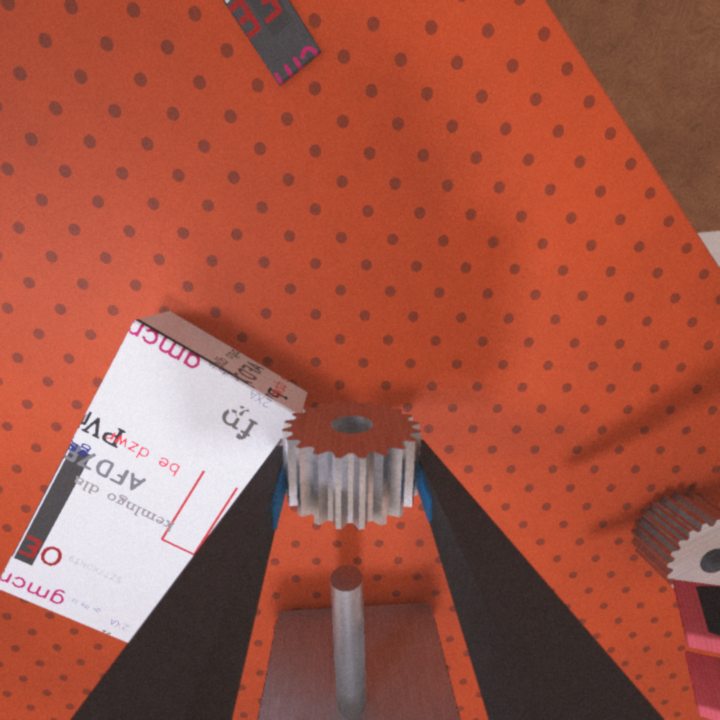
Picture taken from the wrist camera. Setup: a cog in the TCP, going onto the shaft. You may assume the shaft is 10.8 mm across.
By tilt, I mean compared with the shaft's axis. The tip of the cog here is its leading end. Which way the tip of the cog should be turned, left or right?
It should be turned to the right.
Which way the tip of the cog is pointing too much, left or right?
It points too much to the left.
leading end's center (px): (351, 484)
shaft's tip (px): (346, 577)
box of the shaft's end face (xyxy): [330, 565, 362, 591]
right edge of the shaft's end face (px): (362, 576)
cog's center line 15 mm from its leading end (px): (351, 440)
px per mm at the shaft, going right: 3.0
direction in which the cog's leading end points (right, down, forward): [-0.01, 0.97, 0.24]
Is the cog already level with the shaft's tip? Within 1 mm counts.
no
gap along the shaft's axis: 35.0 mm
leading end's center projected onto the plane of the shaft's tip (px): (354, 577)
